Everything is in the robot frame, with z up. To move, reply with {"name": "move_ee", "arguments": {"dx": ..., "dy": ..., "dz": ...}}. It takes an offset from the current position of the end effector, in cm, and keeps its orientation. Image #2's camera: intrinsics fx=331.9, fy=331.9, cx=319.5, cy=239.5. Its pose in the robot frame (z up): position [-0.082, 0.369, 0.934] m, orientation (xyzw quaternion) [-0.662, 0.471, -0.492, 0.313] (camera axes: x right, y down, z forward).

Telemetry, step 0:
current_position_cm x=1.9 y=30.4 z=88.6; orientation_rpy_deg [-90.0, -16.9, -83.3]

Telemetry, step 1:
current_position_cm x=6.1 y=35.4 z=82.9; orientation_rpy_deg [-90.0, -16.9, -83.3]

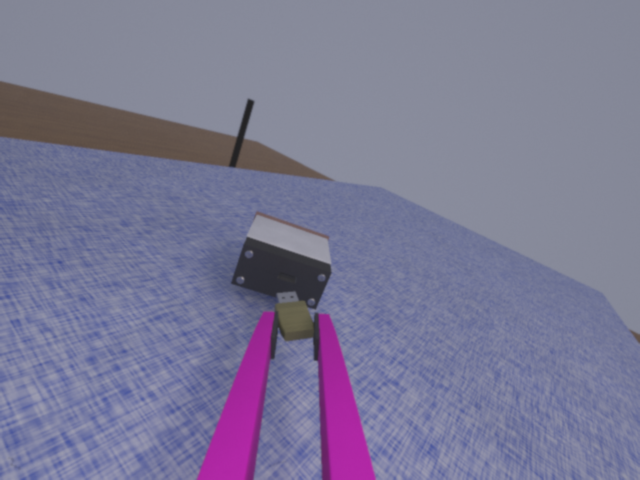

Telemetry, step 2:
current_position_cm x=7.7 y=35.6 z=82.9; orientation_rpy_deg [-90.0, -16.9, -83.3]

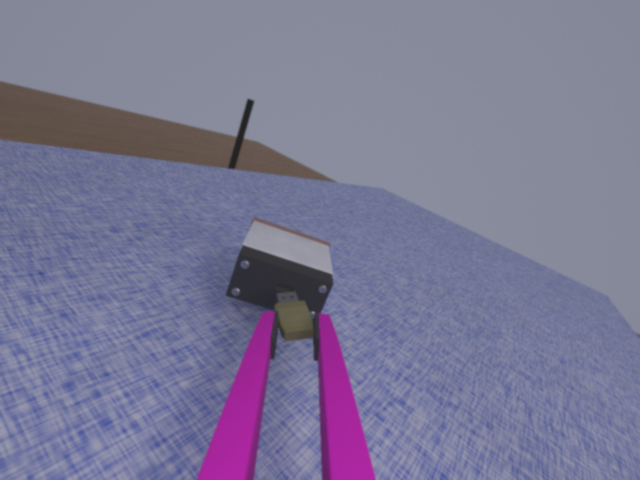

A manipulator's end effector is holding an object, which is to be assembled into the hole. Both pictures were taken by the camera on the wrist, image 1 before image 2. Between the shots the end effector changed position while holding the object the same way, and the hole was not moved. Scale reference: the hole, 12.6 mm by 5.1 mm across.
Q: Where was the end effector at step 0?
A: x=1.9 y=30.4 z=88.6
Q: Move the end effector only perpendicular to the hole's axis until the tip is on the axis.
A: {"name": "move_ee", "arguments": {"dx": 0.0, "dy": 0.1, "dz": 0.2}}
